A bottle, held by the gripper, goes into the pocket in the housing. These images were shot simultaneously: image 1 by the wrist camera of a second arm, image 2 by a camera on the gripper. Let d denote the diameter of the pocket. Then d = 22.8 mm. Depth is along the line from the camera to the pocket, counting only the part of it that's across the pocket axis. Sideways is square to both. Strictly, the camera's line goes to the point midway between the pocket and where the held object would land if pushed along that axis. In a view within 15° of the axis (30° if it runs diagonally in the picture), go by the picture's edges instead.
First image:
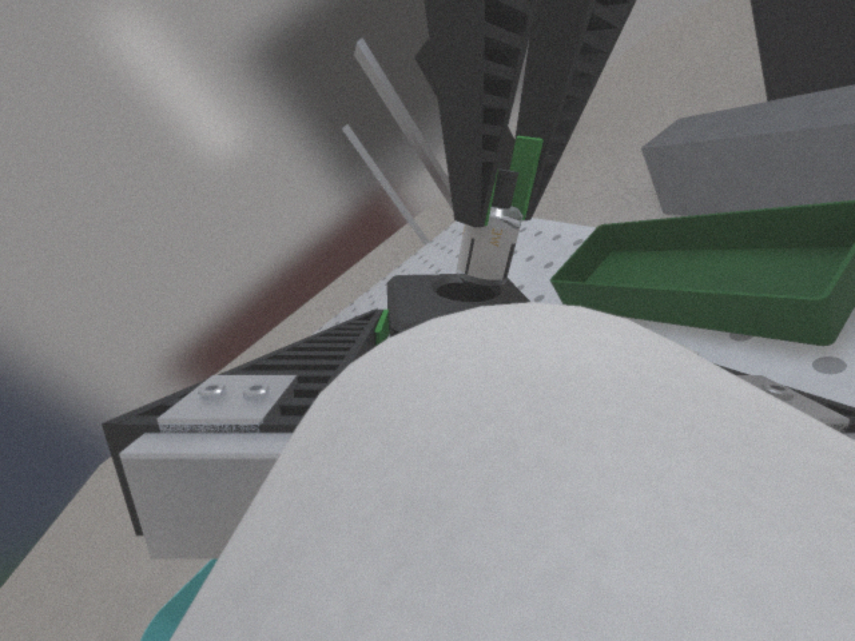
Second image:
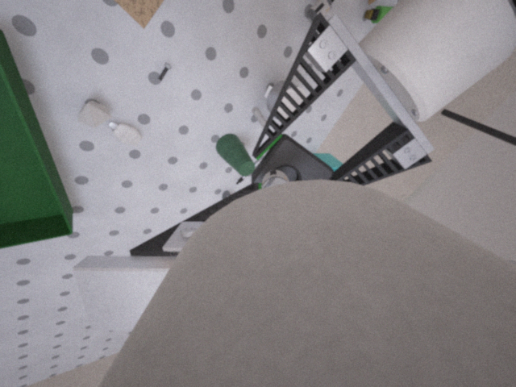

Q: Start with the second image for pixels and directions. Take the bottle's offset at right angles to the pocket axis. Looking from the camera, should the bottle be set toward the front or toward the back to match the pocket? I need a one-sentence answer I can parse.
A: It should be set toward the back.
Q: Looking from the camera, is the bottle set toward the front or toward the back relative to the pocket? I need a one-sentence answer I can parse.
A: It is set toward the front.
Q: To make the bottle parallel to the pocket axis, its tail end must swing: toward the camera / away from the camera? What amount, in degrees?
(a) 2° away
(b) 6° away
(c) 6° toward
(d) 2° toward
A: b
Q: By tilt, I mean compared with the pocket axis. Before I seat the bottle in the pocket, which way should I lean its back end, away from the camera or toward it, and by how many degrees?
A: Away from the camera, by 6 degrees.
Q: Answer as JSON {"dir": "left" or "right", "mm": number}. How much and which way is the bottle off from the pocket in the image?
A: {"dir": "left", "mm": 7}
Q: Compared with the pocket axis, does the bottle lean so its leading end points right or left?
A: right
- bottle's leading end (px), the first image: (480, 280)
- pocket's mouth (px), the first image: (466, 287)
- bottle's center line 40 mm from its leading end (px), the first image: (503, 173)
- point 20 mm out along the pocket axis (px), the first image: (470, 236)
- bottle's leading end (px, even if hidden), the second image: (275, 181)
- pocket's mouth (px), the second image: (285, 181)
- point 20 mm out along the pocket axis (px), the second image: (289, 190)
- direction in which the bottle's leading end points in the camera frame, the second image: [0.05, -0.32, 0.95]
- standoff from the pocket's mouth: 1 mm
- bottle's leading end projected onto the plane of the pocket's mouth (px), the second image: (275, 181)
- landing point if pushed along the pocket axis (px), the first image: (479, 283)
